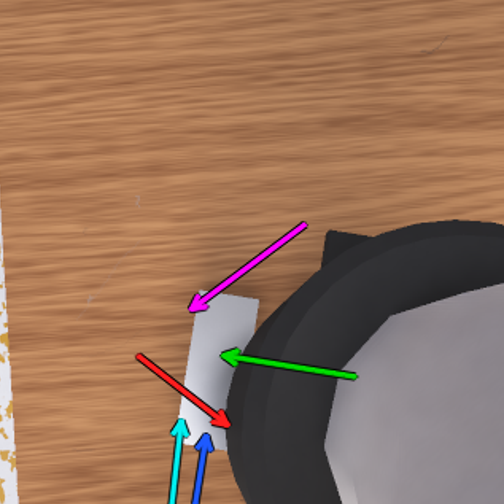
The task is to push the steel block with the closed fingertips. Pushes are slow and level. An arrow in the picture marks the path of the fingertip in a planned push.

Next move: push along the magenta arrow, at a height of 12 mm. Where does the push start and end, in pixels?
From (304, 225) to (191, 309)

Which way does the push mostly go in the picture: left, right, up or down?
left

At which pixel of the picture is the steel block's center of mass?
(215, 371)

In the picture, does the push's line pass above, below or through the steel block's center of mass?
Above it

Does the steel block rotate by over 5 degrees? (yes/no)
yes
